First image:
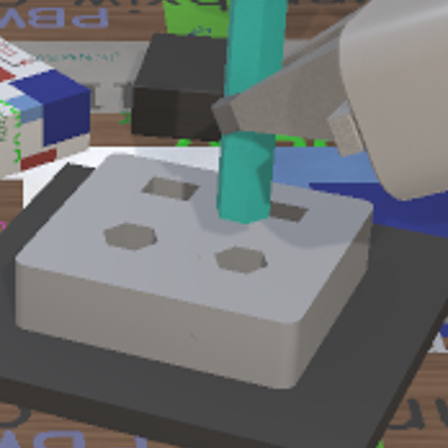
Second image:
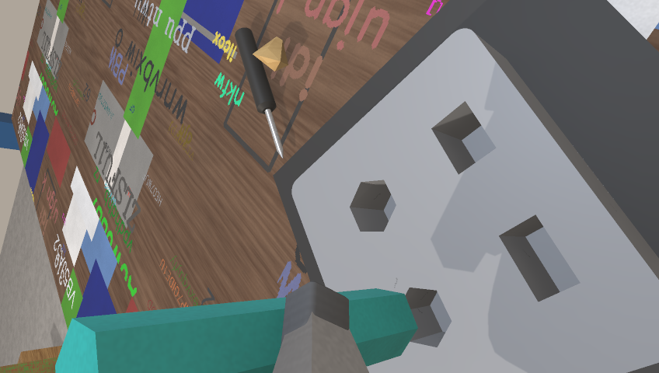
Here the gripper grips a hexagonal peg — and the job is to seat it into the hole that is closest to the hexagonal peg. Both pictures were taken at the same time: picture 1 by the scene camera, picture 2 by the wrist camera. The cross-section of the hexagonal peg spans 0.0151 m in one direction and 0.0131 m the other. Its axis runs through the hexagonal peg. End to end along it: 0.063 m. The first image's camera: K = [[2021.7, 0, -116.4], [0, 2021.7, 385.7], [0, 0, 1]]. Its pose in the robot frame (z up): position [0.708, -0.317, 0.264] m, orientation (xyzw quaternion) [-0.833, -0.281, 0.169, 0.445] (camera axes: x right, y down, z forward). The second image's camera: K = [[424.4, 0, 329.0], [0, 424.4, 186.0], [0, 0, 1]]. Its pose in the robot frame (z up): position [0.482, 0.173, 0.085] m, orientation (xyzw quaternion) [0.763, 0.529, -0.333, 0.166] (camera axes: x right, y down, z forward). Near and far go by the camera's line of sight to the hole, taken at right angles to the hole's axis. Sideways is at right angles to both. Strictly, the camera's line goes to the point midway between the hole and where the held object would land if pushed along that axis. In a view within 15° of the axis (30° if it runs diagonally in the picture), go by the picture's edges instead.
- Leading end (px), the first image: [242, 211]
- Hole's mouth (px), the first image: [241, 259]
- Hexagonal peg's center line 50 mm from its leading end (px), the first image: [256, 35]
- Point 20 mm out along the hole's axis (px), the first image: [245, 194]
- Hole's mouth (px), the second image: [422, 316]
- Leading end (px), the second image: [388, 320]
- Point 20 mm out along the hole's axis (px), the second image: [373, 328]
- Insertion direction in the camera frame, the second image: [0.68, 0.10, 0.72]
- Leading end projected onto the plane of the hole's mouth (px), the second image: [422, 313]
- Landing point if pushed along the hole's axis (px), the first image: [238, 258]

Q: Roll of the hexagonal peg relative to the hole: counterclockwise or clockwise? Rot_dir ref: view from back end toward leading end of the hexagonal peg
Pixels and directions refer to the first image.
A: Clockwise

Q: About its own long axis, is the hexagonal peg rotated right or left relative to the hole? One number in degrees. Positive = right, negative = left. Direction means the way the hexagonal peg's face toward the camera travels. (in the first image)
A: -3

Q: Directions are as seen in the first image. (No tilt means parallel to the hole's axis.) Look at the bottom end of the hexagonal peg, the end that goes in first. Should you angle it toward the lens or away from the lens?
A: away

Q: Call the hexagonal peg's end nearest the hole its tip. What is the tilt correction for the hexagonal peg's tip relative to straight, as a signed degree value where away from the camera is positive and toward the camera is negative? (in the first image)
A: +2°

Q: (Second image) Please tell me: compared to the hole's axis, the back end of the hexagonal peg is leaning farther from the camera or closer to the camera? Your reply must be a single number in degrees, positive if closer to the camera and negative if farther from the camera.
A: 2
